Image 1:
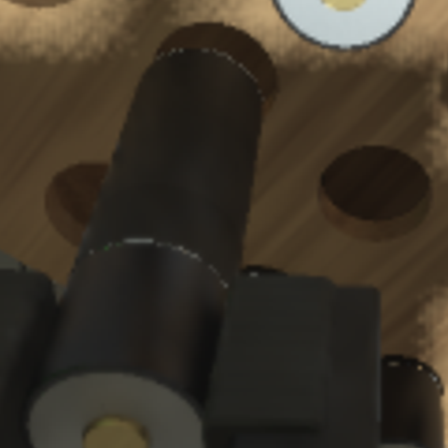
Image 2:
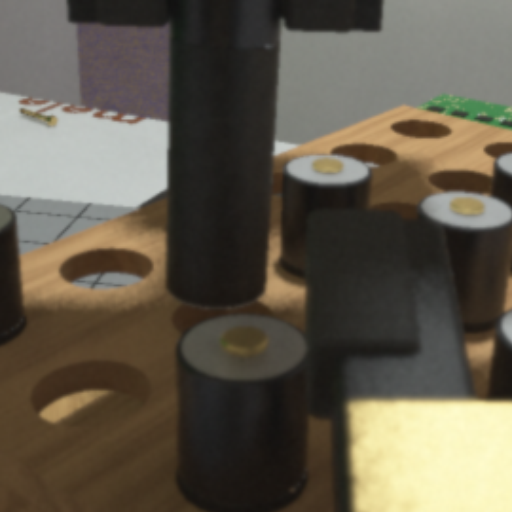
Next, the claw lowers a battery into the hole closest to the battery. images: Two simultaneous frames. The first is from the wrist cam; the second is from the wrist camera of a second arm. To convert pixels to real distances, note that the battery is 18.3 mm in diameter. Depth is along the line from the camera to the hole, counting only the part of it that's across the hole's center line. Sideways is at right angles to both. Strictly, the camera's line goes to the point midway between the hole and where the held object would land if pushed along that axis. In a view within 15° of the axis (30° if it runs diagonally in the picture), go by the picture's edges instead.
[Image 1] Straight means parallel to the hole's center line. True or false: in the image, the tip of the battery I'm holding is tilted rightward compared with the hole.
False

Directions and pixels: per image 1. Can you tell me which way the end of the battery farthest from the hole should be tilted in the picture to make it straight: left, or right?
Left

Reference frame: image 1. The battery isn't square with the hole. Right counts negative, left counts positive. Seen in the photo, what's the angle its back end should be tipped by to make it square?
2°

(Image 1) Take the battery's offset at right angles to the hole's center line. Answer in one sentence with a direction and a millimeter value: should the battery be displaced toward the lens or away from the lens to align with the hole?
It should be displaced 1 mm toward the lens.

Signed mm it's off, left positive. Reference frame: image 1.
1 mm

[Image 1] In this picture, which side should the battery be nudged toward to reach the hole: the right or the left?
It should be nudged toward the right.
